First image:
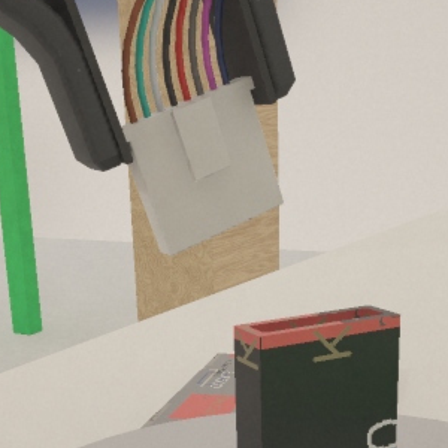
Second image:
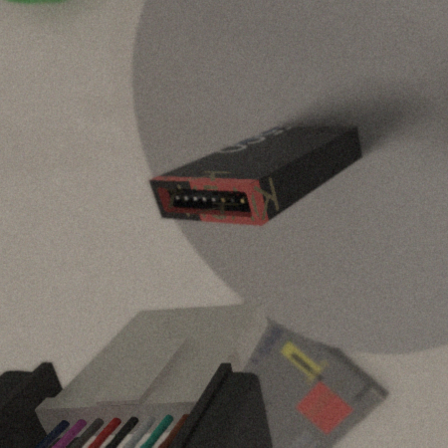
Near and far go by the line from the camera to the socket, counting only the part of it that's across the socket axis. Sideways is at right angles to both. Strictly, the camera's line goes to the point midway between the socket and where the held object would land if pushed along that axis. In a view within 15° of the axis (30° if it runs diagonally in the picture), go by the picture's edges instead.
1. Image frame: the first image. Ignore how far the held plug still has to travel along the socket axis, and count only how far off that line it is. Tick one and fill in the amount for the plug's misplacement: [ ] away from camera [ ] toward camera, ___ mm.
Away from camera, 9.6 mm
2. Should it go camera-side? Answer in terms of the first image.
Yes.
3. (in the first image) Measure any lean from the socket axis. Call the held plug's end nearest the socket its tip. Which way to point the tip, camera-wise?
Toward the camera.
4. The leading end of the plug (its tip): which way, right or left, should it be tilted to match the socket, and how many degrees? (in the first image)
Left, 16°
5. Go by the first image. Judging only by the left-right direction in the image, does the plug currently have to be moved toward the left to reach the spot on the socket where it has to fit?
No
